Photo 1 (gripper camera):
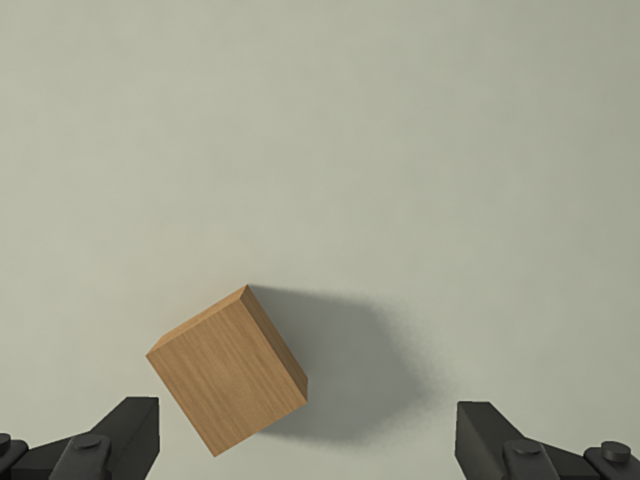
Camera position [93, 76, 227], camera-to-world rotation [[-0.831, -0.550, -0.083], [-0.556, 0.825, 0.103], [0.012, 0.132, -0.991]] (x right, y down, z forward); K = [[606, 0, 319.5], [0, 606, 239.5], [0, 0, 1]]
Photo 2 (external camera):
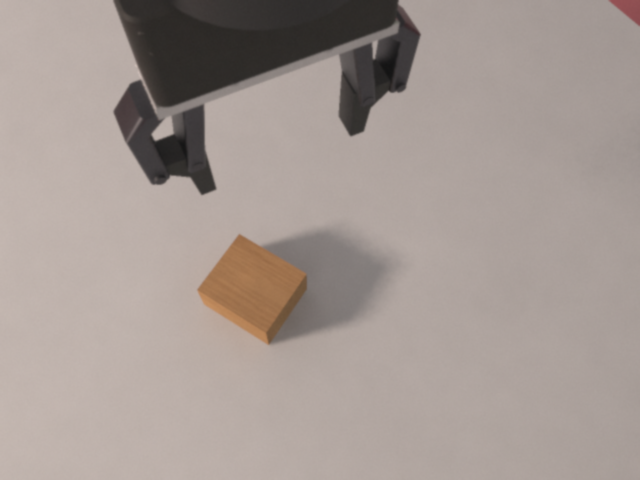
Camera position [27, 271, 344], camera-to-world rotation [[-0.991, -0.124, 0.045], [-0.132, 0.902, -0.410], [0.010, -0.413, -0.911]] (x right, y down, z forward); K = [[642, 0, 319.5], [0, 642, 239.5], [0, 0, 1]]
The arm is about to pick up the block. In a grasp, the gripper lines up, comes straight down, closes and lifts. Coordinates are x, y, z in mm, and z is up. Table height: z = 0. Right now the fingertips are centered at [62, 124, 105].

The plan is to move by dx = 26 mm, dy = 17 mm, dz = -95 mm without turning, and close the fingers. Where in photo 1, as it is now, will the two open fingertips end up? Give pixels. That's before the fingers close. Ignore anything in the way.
[141, 311] and [312, 314]

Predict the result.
It slips out as the fingers close.
